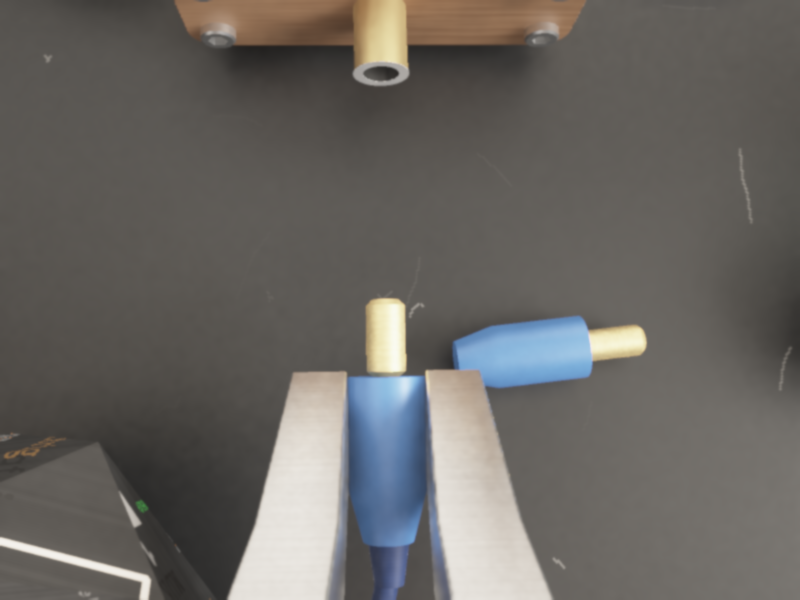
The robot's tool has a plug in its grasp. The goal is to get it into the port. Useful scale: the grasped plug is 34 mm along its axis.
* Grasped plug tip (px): x=385, y=299
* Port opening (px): x=381, y=73
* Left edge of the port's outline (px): x=362, y=73
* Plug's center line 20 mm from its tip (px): x=387, y=440
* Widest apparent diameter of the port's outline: 36 px
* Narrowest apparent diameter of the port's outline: 16 px
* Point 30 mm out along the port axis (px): x=385, y=246
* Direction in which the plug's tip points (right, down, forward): [-0.02, -1.00, 0.07]
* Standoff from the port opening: 41.3 mm
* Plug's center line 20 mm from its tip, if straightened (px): x=388, y=441
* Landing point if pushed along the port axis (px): x=379, y=30

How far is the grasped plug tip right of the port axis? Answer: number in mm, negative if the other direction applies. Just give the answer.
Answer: -0.2

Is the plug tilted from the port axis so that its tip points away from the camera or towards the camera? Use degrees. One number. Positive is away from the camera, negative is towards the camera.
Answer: -4.9

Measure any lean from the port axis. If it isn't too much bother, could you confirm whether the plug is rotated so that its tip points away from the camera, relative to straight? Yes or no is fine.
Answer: No

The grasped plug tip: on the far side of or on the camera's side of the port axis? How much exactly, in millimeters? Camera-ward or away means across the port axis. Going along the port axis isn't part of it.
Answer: 15.0 mm to the camera's side

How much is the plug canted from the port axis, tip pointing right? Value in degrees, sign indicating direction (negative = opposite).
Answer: 0.5
